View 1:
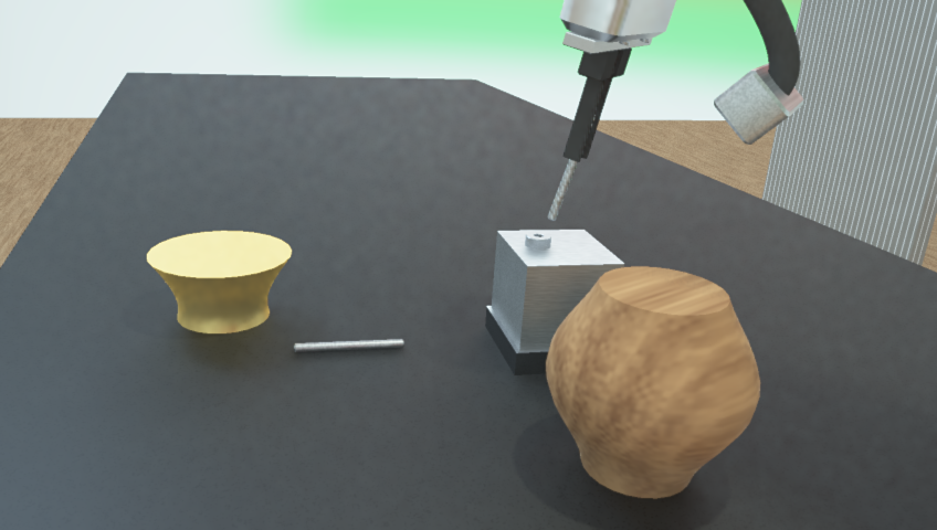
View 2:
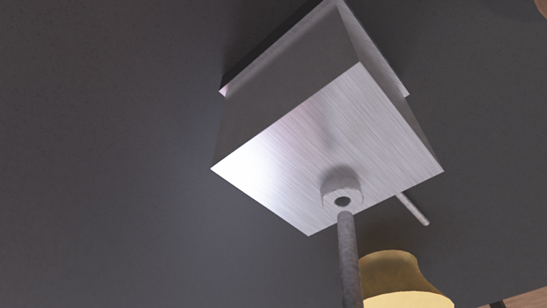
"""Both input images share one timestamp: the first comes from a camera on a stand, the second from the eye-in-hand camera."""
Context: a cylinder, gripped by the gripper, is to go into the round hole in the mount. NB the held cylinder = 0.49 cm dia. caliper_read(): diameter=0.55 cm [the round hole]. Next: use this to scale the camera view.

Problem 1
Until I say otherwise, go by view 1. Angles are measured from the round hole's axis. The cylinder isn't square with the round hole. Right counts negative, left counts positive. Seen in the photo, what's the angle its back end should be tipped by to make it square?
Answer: 15°
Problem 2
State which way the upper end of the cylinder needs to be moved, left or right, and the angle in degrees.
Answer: Left, 15 degrees
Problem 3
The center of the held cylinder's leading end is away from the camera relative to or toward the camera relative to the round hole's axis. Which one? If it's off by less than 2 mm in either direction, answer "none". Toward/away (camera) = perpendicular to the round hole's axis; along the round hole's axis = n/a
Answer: none
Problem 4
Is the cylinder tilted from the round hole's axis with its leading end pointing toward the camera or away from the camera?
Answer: toward
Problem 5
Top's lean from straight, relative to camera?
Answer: 2° away from the camera.
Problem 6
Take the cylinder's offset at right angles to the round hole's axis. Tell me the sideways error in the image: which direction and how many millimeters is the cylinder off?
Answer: Right, 6 mm
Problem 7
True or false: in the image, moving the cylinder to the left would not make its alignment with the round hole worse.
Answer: True
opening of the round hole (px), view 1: [538, 235]
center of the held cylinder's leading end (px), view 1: [551, 219]
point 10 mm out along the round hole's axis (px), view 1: [540, 218]
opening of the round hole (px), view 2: [342, 202]
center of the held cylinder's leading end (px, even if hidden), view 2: [344, 215]
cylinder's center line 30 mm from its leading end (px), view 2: [352, 299]
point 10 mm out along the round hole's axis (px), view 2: [347, 226]
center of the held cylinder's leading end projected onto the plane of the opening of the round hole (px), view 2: [340, 191]
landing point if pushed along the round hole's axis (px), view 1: [549, 236]
